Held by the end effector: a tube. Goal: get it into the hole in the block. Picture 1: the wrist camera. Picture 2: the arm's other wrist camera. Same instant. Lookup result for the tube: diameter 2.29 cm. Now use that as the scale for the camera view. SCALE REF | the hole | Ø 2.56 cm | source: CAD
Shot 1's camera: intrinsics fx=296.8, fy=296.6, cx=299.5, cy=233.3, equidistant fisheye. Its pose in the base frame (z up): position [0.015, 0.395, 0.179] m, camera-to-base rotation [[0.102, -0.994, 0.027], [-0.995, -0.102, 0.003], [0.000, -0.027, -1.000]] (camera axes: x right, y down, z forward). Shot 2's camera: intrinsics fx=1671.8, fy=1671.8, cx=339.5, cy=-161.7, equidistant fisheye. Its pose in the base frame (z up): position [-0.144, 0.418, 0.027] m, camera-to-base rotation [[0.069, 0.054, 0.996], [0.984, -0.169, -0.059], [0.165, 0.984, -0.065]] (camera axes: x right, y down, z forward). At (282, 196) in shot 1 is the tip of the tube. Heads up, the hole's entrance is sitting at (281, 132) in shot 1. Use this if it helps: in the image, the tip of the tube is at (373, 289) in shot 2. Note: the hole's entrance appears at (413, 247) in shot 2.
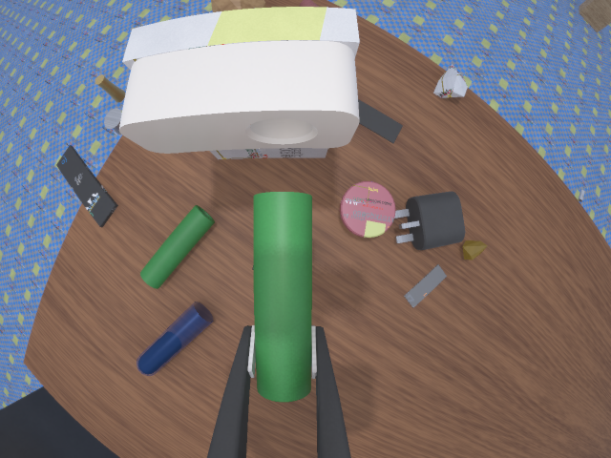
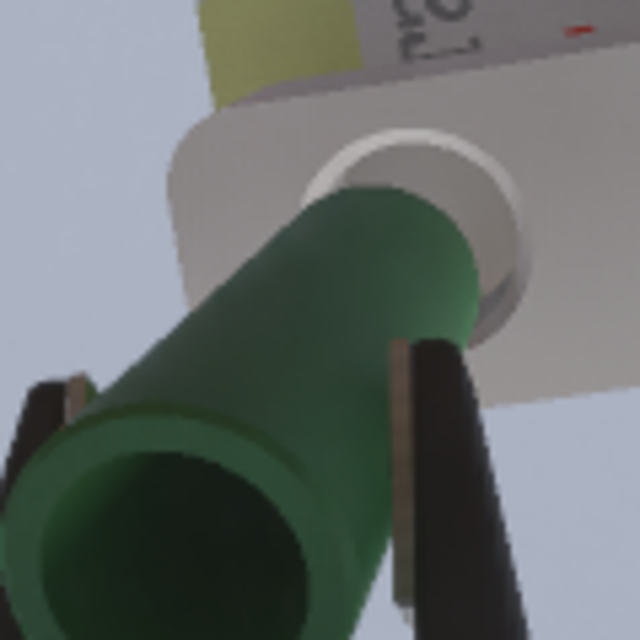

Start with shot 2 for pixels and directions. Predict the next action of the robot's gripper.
It's lined up and straight, so push it straight in.
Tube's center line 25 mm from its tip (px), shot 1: (282, 260)
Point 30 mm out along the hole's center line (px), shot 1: (280, 205)
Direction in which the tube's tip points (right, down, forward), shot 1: [0.00, -1.00, 0.03]
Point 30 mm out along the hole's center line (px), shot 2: (376, 304)
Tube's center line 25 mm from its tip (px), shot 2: (332, 349)
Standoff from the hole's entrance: 26.3 mm
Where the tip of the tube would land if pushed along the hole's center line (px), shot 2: (405, 240)
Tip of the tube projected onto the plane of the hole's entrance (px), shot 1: (283, 133)
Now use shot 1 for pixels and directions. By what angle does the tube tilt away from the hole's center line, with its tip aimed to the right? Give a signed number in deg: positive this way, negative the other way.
0.0
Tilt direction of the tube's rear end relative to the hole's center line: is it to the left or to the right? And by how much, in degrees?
0.0°
